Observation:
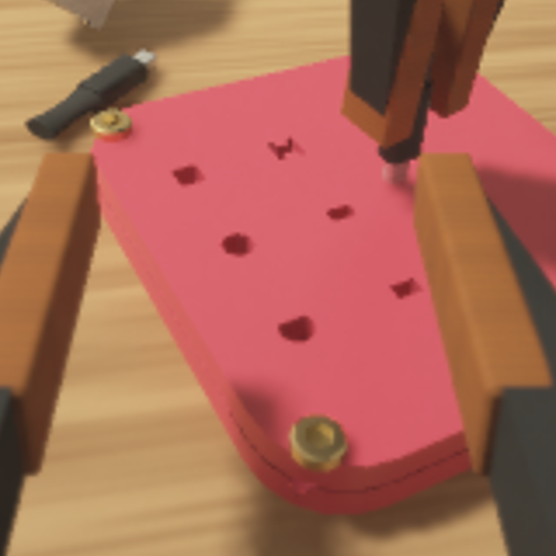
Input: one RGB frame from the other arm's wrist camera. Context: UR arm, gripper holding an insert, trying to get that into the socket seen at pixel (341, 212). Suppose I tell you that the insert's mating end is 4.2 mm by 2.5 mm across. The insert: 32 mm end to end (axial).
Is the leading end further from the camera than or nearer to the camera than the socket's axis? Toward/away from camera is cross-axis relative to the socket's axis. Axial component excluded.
Further

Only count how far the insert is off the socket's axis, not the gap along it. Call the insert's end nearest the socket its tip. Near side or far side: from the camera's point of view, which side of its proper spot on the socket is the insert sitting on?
Far side

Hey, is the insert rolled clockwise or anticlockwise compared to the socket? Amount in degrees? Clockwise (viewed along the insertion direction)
Unclear from this view: somewhere between 9° clockwise and 38° anticlockwise. I'd look again from closer, or from another side.

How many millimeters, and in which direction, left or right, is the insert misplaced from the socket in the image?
7.5 mm, right

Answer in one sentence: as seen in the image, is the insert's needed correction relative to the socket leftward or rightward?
Its needed correction is leftward.

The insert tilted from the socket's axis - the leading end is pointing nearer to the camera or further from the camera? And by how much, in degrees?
Unclear from this view: probably between 16° nearer and 14° further. I'd look again from closer, or from another side.

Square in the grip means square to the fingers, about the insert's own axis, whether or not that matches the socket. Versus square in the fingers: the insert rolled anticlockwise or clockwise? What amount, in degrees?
Unclear from this view: probably between 40° clockwise and 7° anticlockwise. A closer look or another angle would help.

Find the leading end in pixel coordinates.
(394, 177)

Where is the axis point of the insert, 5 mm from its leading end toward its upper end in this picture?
(398, 153)

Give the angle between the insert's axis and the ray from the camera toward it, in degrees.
52°

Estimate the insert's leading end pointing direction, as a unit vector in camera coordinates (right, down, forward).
[-0.05, 0.81, 0.59]

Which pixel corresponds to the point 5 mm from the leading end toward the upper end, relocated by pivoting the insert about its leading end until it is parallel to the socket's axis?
(399, 152)

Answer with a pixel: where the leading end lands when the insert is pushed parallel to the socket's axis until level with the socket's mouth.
(393, 184)

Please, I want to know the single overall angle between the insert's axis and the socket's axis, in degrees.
0°
